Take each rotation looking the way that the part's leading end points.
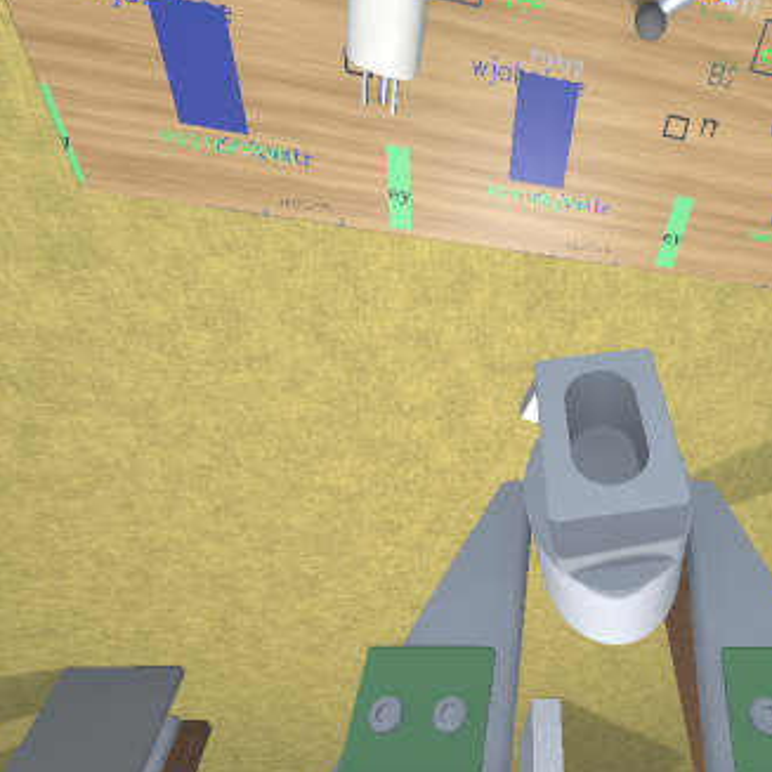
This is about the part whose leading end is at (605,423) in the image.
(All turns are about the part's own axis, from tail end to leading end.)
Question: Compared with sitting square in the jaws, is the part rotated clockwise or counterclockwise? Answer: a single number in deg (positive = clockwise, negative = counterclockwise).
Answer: +8
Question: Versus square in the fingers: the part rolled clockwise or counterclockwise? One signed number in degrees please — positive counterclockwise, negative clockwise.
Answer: -8
